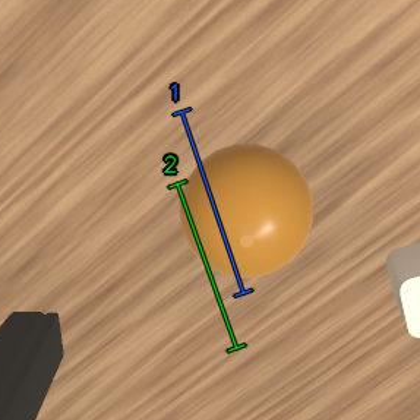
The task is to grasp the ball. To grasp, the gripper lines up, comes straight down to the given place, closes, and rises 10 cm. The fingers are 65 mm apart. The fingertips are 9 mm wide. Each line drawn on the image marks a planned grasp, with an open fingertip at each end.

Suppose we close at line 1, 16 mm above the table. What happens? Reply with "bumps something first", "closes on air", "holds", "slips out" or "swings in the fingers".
holds
